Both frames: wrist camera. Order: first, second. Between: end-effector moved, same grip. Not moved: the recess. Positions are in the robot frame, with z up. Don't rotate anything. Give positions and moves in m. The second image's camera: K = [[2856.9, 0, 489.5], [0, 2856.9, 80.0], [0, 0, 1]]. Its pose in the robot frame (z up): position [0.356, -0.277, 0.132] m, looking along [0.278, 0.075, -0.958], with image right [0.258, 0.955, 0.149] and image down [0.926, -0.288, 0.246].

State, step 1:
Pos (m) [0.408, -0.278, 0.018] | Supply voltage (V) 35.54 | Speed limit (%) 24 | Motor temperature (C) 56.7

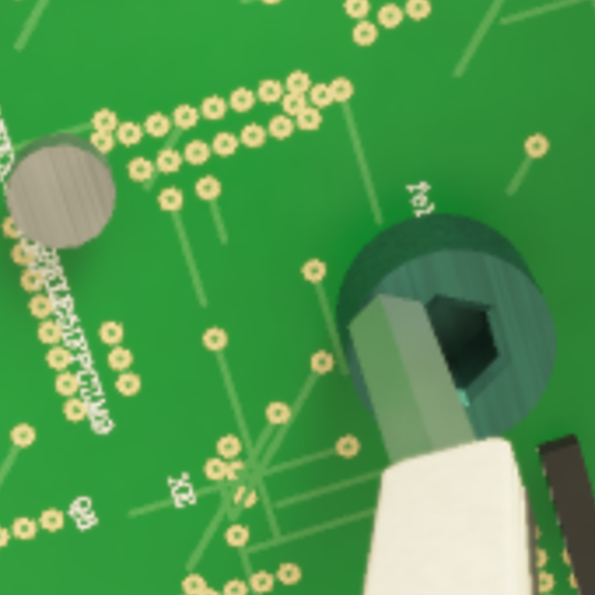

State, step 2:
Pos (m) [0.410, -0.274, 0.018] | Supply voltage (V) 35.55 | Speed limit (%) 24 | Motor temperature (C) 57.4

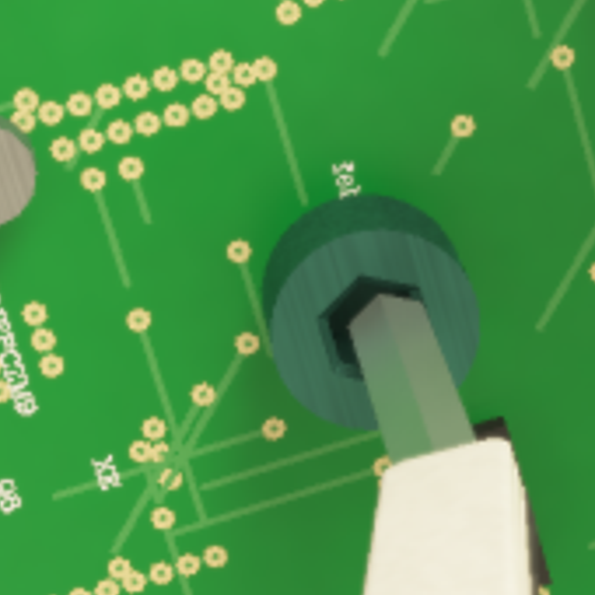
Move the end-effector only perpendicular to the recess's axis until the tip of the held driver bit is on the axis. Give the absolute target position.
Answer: [0.410, -0.275, 0.018]
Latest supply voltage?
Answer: 35.55 V
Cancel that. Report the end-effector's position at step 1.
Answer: [0.408, -0.278, 0.018]
